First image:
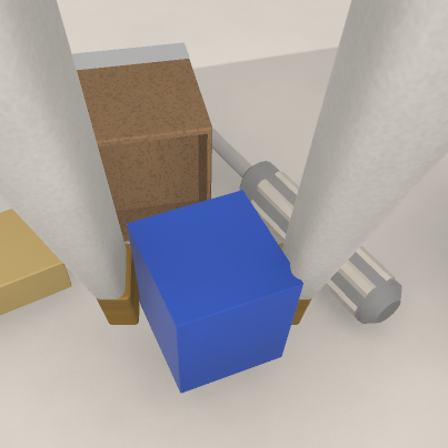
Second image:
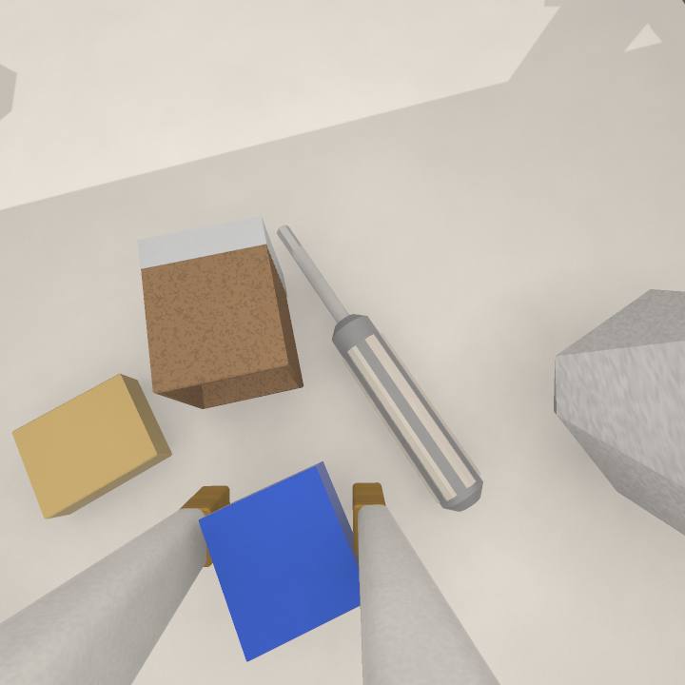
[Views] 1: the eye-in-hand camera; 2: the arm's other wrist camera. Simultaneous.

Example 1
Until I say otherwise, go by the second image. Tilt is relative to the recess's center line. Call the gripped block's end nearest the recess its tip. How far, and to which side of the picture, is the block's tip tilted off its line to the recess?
12° to the left
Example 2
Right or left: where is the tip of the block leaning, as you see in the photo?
left
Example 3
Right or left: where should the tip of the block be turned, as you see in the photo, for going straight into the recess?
right
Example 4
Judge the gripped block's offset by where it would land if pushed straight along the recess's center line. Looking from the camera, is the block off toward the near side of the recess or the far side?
Near side
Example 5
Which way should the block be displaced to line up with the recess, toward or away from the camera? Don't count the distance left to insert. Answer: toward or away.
away
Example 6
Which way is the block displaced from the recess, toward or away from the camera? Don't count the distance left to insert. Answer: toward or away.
toward
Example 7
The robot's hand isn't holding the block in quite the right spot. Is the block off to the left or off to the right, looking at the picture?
It's off to the right.
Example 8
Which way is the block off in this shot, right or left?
It's off to the right.
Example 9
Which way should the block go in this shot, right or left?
It should go left.
